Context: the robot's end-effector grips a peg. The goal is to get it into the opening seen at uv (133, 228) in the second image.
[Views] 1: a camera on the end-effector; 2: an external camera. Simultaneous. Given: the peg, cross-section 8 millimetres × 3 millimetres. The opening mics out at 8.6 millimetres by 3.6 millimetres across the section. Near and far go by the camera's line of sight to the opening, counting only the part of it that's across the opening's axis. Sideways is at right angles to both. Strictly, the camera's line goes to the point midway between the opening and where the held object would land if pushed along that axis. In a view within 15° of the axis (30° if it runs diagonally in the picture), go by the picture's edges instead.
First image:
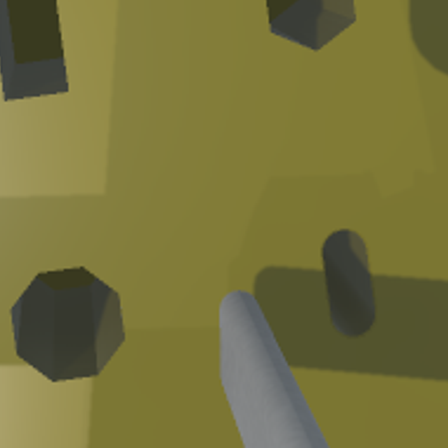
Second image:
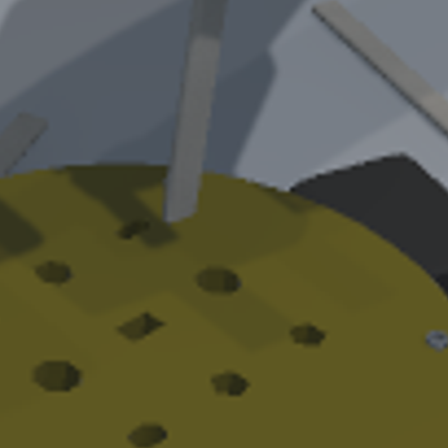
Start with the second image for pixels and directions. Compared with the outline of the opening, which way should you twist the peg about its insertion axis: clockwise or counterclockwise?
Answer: Twist it counterclockwise.
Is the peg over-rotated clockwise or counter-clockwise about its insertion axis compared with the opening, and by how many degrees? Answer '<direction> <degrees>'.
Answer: clockwise 7
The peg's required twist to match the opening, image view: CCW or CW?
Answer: CCW
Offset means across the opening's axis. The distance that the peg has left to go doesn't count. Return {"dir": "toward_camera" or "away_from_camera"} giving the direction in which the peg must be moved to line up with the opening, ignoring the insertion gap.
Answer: {"dir": "away_from_camera"}
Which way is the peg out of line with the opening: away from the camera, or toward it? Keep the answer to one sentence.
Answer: It is out of line toward the camera.
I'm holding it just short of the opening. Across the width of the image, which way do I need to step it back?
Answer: To the left.
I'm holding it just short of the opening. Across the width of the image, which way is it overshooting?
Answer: To the right.
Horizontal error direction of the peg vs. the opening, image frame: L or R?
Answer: R
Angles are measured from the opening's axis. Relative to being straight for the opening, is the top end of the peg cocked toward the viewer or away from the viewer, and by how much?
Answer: Away from the viewer, 2°
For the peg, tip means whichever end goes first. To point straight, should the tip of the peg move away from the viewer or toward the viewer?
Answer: away
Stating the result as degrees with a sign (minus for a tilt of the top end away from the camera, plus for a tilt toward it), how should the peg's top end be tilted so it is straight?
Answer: +2°
